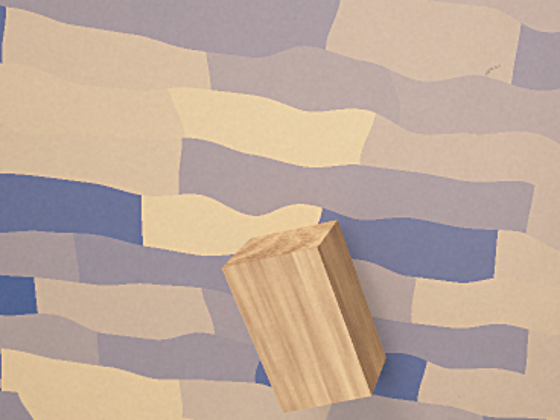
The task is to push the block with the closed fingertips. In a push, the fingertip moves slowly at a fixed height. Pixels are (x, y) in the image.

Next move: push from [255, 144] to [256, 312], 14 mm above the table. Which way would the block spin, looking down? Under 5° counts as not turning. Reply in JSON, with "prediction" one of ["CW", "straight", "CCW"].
{"prediction": "CCW"}
